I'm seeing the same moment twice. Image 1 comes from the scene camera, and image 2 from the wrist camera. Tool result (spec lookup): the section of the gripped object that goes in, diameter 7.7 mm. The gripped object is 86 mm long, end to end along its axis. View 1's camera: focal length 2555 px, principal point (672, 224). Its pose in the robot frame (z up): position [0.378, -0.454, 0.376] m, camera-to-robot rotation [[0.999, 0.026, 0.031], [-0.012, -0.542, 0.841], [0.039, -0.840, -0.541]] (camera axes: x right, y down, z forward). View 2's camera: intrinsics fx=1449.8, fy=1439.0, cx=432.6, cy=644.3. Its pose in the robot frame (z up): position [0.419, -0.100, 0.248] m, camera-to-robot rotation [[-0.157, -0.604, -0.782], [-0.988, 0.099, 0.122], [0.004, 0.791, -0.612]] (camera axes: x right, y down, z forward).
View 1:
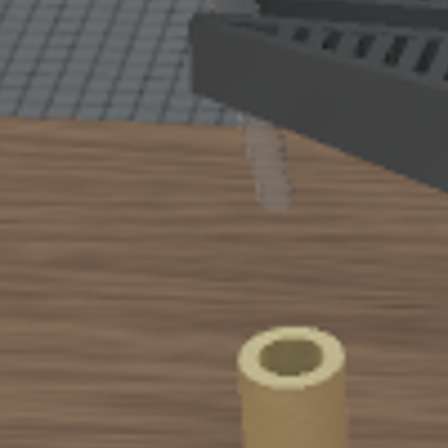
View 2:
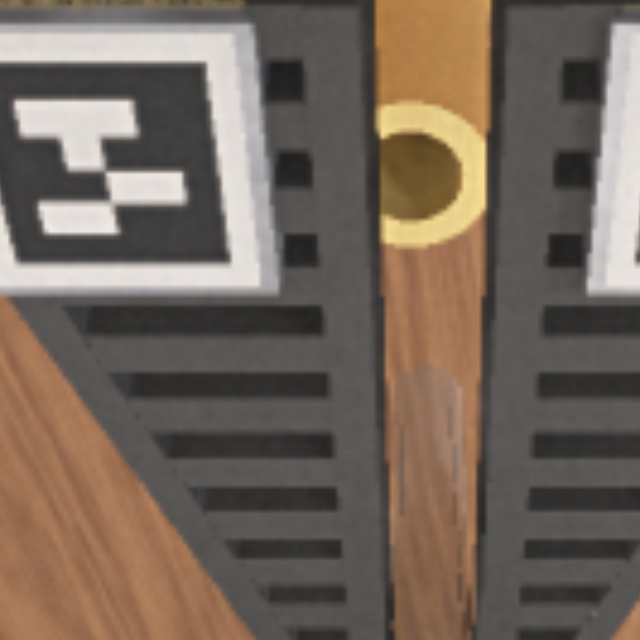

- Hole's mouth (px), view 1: (291, 356)
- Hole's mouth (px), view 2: (410, 177)

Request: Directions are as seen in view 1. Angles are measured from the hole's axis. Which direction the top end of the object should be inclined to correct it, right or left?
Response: It should be inclined to the right.

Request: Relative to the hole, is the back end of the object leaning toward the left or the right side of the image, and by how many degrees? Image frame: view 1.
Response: Toward the left side, 8.6 degrees
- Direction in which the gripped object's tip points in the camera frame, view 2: [-0.02, -0.87, 0.48]
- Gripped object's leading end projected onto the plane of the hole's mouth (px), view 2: (426, 180)
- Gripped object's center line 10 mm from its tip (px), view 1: (266, 149)
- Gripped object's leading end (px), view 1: (278, 199)
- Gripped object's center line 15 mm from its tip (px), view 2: (429, 512)
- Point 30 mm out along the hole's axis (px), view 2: (408, 355)
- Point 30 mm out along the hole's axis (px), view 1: (284, 215)
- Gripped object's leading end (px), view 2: (426, 386)

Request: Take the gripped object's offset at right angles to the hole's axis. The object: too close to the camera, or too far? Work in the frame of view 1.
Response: Too close

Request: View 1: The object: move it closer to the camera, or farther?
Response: Farther
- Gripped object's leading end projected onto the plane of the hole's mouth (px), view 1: (286, 362)
